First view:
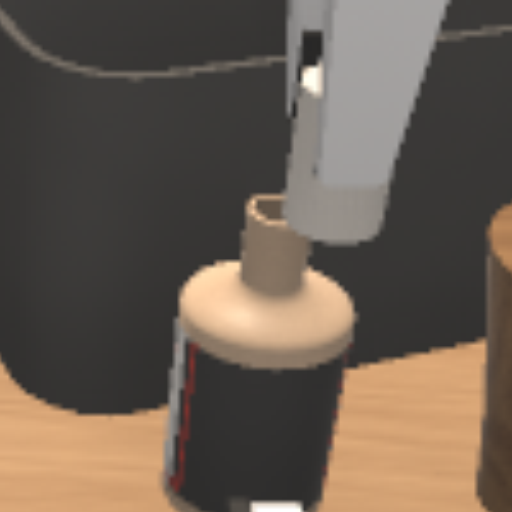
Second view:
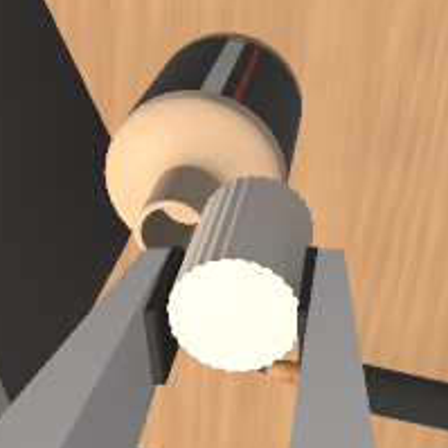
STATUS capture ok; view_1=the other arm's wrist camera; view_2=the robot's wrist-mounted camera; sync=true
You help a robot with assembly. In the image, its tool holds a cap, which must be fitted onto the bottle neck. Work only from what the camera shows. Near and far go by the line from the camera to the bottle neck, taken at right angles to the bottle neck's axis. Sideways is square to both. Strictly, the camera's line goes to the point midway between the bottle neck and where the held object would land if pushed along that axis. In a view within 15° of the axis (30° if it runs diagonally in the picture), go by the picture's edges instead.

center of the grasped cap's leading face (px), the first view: (331, 218)
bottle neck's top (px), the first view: (281, 209)
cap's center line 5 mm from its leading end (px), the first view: (335, 192)
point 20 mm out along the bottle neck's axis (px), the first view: (295, 108)
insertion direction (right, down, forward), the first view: [-0.04, 0.81, 0.59]
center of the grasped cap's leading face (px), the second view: (258, 226)
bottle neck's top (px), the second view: (171, 234)
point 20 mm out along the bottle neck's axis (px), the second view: (141, 300)
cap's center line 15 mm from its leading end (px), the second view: (245, 276)
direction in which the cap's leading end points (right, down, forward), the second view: [0.00, -0.43, 0.90]
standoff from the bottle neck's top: 6.6 mm
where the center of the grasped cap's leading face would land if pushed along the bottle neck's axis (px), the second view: (262, 207)
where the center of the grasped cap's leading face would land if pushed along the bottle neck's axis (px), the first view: (326, 251)

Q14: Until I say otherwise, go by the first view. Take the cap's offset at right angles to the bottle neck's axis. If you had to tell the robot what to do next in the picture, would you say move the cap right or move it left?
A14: I'd say move it left.

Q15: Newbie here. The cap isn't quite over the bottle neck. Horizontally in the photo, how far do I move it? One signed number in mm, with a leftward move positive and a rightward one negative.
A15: +9.0 mm

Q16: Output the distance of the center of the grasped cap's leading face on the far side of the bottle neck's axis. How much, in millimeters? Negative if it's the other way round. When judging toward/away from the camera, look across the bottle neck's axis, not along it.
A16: -13.3

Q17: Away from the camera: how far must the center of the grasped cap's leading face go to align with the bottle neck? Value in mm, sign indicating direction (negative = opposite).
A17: 13.3

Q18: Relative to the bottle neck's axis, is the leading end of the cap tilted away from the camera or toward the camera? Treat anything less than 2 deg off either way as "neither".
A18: neither
